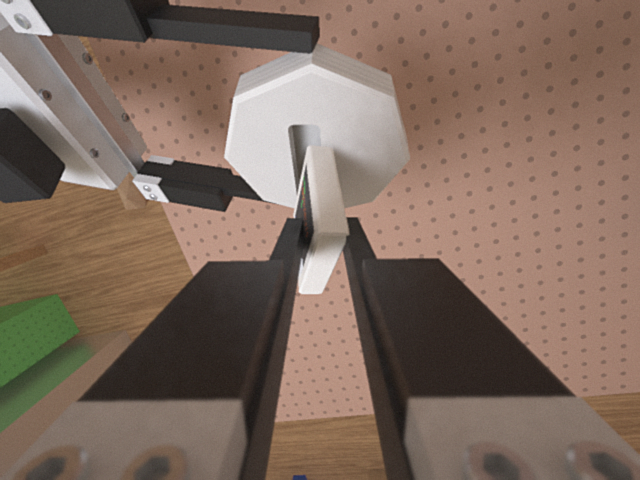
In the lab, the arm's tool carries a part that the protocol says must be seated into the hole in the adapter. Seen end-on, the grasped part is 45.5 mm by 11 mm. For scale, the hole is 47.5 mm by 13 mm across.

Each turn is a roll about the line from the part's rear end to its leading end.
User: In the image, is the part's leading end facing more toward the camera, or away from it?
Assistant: Away
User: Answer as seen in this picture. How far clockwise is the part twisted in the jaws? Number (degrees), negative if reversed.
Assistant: 12
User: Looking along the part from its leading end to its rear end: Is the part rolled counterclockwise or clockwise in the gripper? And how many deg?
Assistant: 12° counterclockwise
